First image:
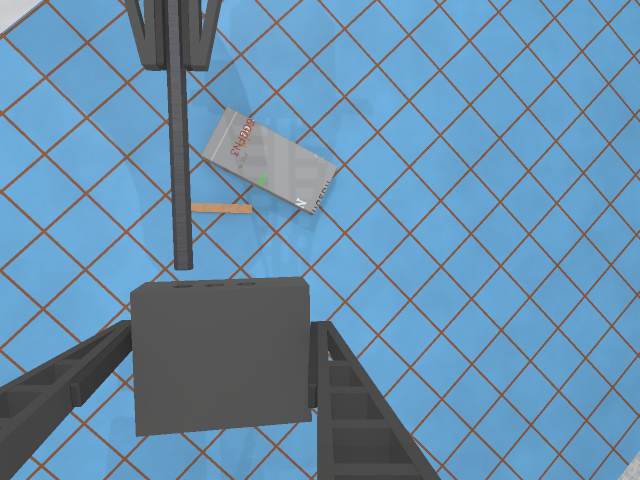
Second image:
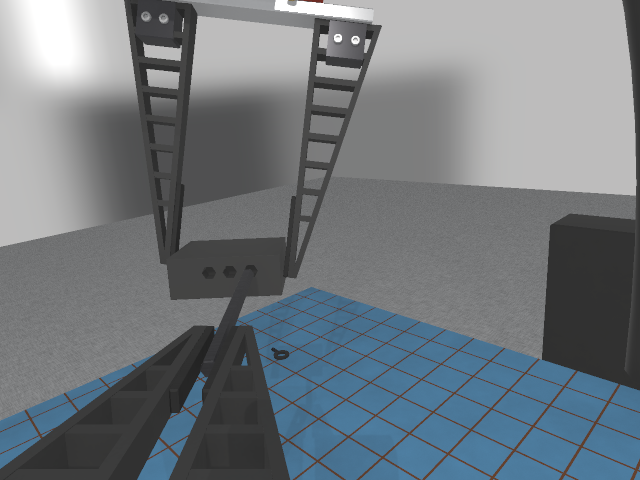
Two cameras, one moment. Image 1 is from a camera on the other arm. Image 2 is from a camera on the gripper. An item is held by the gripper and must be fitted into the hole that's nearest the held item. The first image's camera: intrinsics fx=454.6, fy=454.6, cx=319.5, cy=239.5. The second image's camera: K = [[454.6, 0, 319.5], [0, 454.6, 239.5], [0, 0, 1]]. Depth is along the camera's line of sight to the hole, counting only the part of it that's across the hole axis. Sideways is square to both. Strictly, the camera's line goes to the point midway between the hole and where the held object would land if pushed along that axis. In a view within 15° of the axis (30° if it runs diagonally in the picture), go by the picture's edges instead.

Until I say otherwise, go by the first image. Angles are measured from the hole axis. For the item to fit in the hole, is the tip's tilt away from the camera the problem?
No

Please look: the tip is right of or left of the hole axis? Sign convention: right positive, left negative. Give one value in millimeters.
0.5

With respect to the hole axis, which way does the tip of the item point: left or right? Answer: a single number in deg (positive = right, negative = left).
0

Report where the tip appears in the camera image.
(183, 269)

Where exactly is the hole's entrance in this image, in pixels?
(182, 286)

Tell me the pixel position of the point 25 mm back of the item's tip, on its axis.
(180, 185)

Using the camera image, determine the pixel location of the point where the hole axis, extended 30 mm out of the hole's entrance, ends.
(179, 185)

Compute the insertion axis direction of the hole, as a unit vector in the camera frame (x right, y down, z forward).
[0.02, 1.00, 0.06]

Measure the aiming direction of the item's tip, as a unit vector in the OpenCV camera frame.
[0.03, 1.00, 0.02]

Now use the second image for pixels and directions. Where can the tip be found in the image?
(248, 274)

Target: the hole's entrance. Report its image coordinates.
(250, 271)

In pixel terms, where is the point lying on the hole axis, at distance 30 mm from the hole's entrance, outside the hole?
(239, 291)

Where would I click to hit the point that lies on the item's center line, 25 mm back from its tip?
(239, 294)

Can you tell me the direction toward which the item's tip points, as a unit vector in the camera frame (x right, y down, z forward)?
[-0.02, -0.24, 0.97]

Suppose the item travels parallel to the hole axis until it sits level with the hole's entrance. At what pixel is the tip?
(249, 271)

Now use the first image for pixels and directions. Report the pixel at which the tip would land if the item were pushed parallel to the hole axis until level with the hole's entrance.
(184, 286)

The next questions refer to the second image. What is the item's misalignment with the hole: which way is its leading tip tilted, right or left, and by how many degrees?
Left, 2 degrees

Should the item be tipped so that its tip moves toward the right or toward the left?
Its tip should move toward the right.
